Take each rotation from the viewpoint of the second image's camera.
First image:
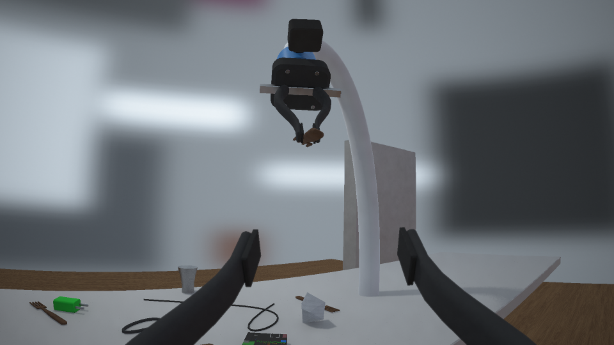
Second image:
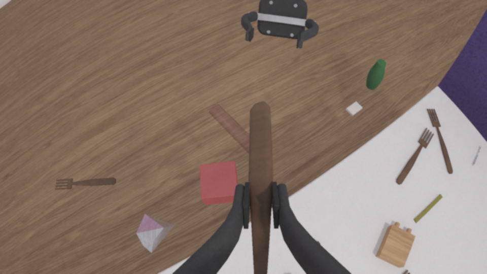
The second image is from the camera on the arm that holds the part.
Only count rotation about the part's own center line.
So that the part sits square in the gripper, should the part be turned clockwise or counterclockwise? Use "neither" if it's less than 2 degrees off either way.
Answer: Clockwise

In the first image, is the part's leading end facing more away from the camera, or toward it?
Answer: Toward
